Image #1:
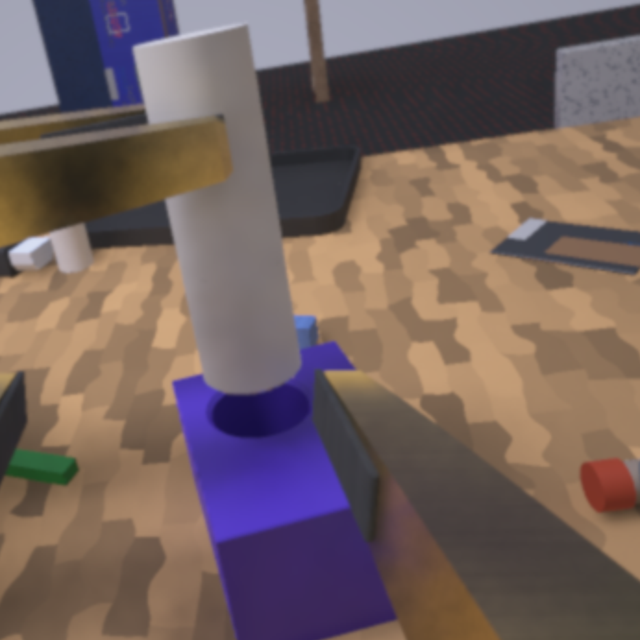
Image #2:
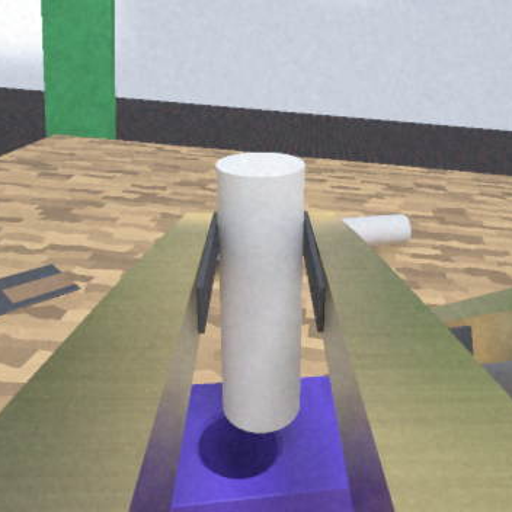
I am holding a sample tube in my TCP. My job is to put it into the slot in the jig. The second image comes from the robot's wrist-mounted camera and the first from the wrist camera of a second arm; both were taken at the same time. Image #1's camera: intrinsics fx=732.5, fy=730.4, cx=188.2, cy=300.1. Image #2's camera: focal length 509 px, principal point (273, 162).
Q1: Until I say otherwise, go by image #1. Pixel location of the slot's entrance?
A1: (259, 404)

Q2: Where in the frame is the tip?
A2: (252, 371)

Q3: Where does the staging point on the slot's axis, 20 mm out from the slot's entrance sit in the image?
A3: (246, 330)

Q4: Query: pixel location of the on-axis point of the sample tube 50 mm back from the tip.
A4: (210, 145)

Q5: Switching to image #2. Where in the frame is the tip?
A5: (261, 405)

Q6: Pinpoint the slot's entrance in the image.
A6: (238, 441)

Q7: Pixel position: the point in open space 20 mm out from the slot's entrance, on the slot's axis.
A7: (242, 381)

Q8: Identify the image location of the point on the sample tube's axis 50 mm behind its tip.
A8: (260, 241)

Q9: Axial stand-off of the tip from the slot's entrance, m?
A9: 0.0126 m

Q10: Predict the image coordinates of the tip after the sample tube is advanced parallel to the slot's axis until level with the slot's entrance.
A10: (258, 442)

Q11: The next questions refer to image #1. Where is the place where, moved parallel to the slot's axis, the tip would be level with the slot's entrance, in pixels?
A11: (260, 418)

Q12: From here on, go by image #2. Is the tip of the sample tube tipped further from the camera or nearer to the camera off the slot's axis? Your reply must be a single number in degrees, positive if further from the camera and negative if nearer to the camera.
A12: 1

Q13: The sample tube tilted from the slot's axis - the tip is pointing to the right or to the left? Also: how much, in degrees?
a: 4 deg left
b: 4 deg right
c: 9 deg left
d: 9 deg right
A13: b

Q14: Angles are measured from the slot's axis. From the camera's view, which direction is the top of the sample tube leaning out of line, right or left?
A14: Left
